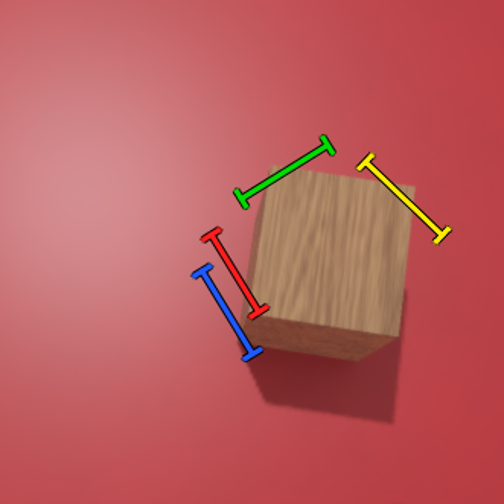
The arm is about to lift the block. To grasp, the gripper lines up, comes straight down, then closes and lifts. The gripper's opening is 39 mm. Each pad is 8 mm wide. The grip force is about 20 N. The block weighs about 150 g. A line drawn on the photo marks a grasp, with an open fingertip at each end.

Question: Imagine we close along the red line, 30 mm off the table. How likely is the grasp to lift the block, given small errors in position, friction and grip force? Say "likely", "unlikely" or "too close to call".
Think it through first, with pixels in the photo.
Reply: Open fingertips: (211, 234) and (258, 311)
Way in: a finger hits the block at (280, 289).
Answer: unlikely
